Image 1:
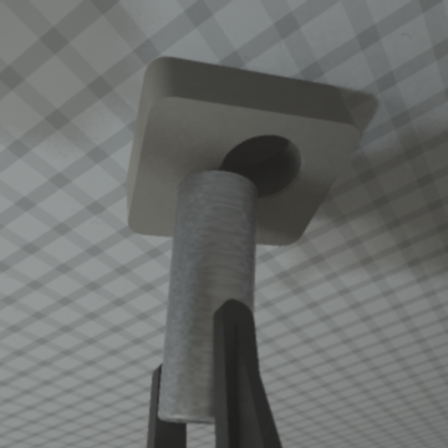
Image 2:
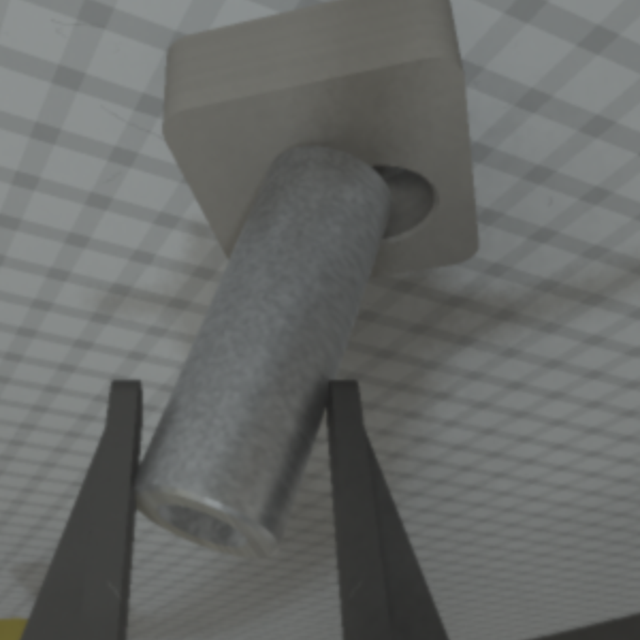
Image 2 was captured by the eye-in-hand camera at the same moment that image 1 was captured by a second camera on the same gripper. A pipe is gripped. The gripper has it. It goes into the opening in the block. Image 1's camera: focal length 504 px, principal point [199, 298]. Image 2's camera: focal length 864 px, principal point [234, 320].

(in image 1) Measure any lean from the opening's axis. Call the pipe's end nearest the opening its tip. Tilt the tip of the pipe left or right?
Left
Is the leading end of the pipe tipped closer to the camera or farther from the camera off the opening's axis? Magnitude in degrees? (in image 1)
15° closer
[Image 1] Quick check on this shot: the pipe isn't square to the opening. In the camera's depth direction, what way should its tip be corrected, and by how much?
Away from the camera, 15°
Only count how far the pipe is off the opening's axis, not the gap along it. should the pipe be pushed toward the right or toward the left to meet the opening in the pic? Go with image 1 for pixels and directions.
toward the right
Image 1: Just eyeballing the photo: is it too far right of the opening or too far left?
It's too far left.
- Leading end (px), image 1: [217, 192]
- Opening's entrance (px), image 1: [261, 170]
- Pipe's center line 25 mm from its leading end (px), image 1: [212, 268]
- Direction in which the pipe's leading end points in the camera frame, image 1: [0.06, -0.95, 0.29]
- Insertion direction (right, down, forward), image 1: [-0.11, -0.82, 0.56]
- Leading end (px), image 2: [328, 192]
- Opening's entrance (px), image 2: [372, 208]
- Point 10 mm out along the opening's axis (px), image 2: [376, 248]
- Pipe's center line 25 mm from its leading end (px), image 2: [288, 297]
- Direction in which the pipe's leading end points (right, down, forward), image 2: [0.34, -0.81, 0.47]
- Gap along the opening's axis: 4.3 mm
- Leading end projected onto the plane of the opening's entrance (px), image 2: [327, 175]
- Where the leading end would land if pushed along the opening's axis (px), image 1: [215, 182]
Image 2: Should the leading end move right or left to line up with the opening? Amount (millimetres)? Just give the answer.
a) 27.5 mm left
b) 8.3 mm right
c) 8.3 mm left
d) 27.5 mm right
b
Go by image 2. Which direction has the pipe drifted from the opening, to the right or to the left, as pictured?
It has drifted to the left.
